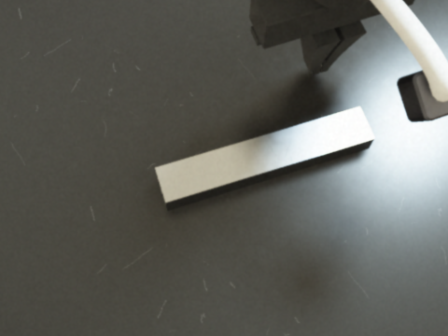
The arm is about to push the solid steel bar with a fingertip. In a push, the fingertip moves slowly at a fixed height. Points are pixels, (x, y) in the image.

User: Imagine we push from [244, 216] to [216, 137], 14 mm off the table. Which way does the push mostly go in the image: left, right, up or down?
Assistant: up

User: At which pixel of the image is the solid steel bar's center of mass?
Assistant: [265, 157]

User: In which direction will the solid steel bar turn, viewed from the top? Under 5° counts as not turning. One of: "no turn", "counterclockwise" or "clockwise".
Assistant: clockwise
